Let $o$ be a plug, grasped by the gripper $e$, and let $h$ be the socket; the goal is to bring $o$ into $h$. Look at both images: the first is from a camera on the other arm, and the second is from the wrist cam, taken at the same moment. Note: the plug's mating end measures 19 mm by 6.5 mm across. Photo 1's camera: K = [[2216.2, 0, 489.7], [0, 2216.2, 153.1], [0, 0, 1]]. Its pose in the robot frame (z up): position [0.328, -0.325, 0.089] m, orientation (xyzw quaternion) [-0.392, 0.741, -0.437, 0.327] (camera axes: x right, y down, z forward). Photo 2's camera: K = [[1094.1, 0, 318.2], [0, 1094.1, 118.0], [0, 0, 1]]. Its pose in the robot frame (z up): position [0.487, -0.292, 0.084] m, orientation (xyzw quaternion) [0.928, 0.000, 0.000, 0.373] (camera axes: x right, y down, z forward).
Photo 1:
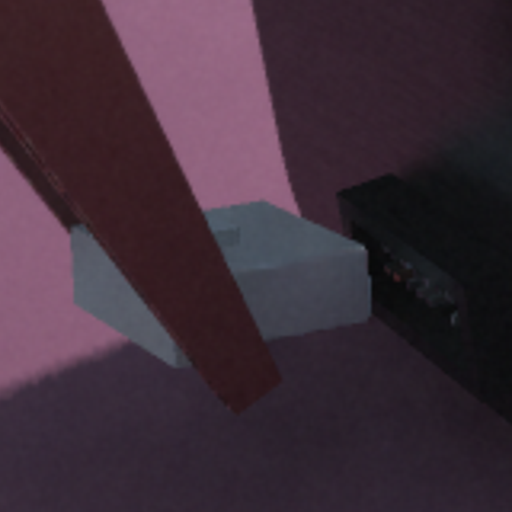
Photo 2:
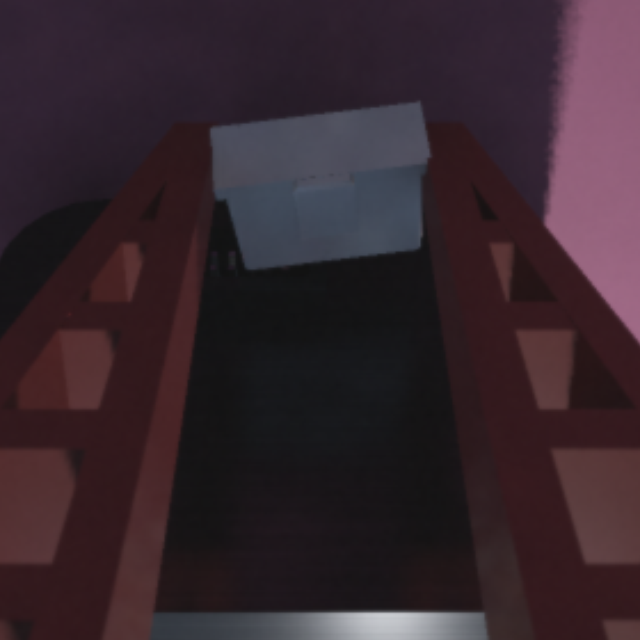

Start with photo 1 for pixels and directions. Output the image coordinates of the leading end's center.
(315, 258)
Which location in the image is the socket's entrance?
(406, 293)
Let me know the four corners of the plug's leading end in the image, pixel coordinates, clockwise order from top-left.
(263, 198), (369, 246), (371, 322), (266, 268)
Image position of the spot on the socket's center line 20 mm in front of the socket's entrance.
(179, 379)
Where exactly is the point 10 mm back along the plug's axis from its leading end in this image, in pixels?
(209, 277)
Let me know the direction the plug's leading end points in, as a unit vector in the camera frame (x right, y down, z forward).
[0.84, -0.14, 0.52]
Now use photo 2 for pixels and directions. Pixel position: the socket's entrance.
(221, 251)
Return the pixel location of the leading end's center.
(330, 234)
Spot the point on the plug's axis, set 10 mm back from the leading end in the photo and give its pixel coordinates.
(324, 187)
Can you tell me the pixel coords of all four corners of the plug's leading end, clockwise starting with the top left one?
(241, 218), (412, 197), (421, 250), (245, 271)
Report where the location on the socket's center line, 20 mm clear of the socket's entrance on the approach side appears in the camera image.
(209, 121)
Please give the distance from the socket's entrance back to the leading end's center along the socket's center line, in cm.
0.28
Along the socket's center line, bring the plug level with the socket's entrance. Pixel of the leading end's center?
(330, 250)
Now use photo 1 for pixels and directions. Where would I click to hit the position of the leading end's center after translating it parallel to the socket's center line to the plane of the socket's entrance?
(344, 247)
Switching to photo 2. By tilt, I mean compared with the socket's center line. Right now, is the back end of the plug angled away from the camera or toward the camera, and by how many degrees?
Toward the camera, 12 degrees
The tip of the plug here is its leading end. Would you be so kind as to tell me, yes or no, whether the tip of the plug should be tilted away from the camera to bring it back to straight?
No
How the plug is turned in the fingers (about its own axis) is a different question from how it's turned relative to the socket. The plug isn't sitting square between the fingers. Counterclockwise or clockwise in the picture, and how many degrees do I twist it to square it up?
Clockwise, 6°
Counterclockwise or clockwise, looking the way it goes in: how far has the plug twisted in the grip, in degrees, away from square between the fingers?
counterclockwise, 6 degrees
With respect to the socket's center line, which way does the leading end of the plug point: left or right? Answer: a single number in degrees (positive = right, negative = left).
+5
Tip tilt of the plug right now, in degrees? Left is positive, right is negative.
-5°
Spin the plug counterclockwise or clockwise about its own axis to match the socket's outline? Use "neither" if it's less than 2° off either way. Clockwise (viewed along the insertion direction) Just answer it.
Clockwise
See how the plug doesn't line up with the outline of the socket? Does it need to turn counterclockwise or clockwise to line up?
clockwise
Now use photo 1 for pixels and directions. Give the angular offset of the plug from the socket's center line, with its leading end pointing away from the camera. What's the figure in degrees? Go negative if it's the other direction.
+9
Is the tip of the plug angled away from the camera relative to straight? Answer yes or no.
yes
